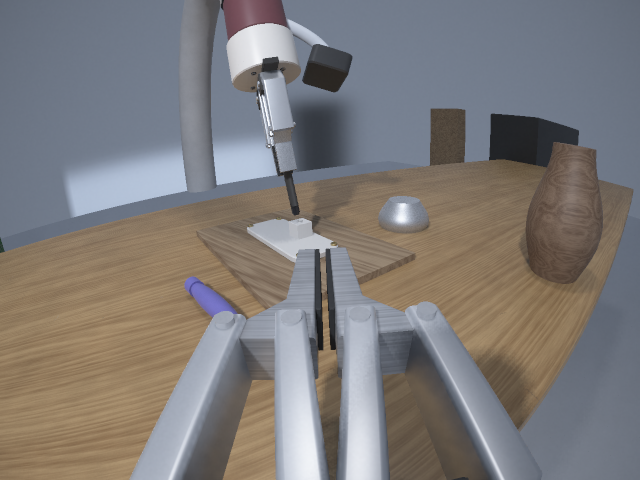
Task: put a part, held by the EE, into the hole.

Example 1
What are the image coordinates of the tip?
(296, 215)
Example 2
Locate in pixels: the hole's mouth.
(300, 221)
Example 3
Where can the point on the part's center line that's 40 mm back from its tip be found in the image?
(287, 172)
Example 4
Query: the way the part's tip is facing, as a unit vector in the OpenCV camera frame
[0.21, 0.97, 0.12]
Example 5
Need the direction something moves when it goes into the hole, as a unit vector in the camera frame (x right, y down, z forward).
[0.04, 0.93, 0.36]
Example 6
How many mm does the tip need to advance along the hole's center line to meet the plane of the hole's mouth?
5.2 mm
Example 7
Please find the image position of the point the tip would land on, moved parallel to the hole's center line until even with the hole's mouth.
(297, 220)
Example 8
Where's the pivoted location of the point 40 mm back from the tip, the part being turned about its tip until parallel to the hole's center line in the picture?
(293, 172)
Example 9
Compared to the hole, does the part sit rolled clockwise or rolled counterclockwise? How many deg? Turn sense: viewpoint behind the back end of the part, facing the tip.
Can't tell exactly from this view: probably between 16.0° clockwise and 44.0° counterclockwise. I'd look again from closer, or from another side.
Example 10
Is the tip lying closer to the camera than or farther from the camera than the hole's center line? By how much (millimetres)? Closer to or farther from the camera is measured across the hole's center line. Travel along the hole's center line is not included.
Can't tell exactly from this view: probably between 3.0 mm closer and 10.0 mm farther. A closer look or another angle would help.
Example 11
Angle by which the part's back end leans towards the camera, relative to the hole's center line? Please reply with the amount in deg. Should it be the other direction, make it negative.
-15.1
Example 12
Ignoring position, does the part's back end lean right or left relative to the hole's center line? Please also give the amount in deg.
left, 8.6°
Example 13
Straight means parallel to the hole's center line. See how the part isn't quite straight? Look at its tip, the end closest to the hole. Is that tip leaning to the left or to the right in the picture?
Right
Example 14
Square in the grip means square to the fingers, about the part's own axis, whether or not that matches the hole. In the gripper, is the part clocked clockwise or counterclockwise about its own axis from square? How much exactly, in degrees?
Unclear from this view: probably between 23.0° clockwise and 36.0° counterclockwise. I'd look again from closer, or from another side.
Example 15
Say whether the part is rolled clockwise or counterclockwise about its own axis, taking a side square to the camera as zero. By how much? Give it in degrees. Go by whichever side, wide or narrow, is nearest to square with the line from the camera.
Hard to tell from this view: probably between 19.0° clockwise and 41.0° counterclockwise. A closer look or another angle would help.
